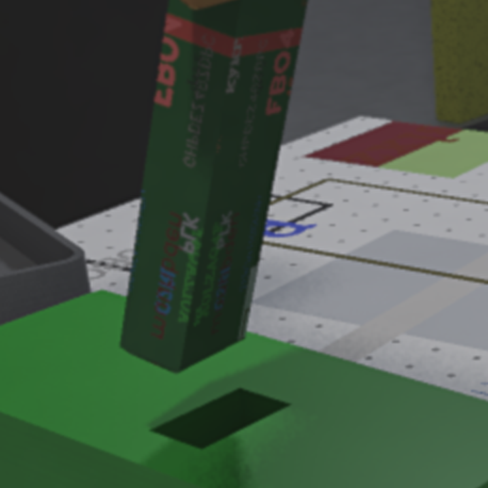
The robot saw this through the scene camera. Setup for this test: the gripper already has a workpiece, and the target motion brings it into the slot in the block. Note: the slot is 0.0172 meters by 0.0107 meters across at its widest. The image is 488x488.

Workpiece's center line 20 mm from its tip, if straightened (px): (163, 207)
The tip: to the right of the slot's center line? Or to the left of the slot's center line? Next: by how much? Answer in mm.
Left, 3.9 mm
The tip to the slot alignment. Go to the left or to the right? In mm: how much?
Right, 3.9 mm
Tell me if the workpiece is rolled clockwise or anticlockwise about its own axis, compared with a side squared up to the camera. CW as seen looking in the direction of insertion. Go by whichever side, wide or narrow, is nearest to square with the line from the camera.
Clockwise
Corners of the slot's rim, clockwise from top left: (148, 430), (239, 387), (292, 404), (201, 449)
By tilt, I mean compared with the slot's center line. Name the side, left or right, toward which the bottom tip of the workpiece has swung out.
left
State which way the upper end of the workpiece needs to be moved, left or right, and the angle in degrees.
Left, 14.9 degrees
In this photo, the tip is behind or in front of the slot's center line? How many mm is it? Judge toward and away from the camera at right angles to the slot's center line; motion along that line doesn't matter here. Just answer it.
In front, 0.6 mm
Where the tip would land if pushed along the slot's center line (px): (193, 422)
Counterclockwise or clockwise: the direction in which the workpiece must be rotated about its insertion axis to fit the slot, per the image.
clockwise
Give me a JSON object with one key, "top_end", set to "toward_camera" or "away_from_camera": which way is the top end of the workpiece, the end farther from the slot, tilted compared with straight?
{"top_end": "toward_camera"}
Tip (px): (183, 349)
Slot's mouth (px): (221, 417)
